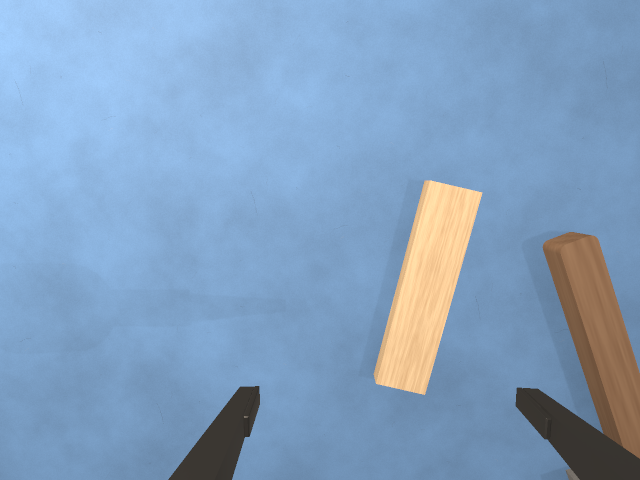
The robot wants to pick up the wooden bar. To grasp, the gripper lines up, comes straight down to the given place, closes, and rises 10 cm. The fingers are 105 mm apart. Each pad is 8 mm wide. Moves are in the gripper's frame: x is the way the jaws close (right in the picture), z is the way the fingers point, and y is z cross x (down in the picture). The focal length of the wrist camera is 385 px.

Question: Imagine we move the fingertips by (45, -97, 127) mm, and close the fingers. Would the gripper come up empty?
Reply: Yes

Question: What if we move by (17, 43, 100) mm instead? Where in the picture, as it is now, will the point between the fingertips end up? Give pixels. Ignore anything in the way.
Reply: (388, 376)

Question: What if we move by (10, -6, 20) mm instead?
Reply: (403, 360)

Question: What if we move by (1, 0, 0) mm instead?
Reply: (389, 395)

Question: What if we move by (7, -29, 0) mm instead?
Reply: (406, 327)

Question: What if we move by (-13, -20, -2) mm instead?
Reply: (355, 350)

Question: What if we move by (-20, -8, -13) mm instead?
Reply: (339, 393)

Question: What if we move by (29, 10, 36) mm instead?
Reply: (432, 375)

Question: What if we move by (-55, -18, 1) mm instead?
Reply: (253, 351)
